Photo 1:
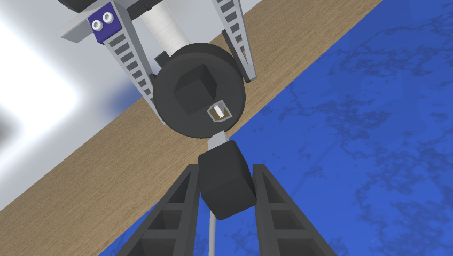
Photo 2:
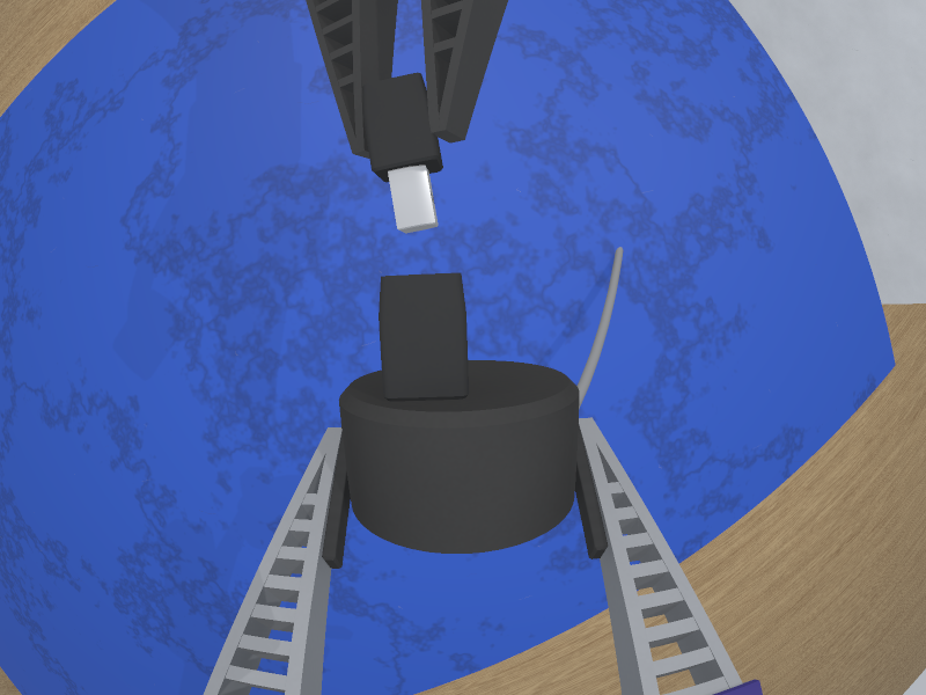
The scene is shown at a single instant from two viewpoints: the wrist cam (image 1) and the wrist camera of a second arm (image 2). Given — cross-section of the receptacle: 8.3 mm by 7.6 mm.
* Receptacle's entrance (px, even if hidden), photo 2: (433,370)
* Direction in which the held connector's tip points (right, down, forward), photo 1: [-0.11, -0.43, 0.90]
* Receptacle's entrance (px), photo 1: (218,112)
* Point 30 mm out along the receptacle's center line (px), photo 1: (216,148)
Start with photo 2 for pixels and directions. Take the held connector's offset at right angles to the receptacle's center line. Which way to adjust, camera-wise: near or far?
Far.
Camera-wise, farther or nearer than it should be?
Nearer
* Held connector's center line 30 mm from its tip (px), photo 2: (396,92)
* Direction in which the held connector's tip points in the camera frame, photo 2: [0.17, 0.97, 0.16]
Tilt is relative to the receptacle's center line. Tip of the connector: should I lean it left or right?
Left.
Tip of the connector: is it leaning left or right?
Right.
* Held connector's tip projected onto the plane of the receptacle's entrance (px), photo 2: (424,371)
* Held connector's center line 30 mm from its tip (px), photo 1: (229,196)
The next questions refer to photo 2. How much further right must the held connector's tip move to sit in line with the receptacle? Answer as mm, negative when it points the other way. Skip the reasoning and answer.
+1.7
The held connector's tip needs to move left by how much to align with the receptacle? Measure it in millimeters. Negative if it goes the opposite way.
-1.7
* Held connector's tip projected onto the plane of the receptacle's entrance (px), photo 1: (221,109)
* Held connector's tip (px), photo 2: (419,228)
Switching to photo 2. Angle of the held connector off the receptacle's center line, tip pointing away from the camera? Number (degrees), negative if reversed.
0
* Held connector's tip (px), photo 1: (219,142)
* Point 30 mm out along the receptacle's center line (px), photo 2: (427,222)
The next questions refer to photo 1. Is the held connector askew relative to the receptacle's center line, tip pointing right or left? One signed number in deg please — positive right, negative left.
-6
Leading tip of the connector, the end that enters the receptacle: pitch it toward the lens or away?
Toward the lens
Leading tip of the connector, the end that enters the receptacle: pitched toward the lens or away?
Away
